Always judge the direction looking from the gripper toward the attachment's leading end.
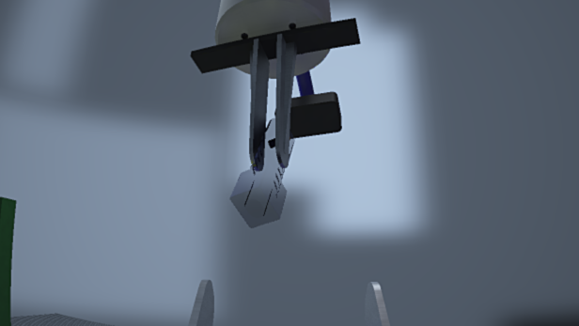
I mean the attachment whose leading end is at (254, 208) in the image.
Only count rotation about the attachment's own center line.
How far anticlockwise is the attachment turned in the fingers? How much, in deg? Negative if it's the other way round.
-14.7
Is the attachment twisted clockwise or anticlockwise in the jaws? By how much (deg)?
14.7° clockwise
